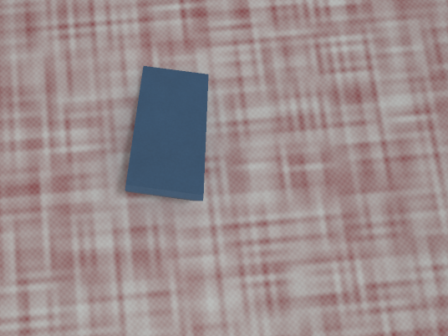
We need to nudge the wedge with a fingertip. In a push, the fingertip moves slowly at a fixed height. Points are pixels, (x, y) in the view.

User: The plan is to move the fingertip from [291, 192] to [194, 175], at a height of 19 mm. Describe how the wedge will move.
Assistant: It slides, and turns clockwise by about 25° (seen from above).
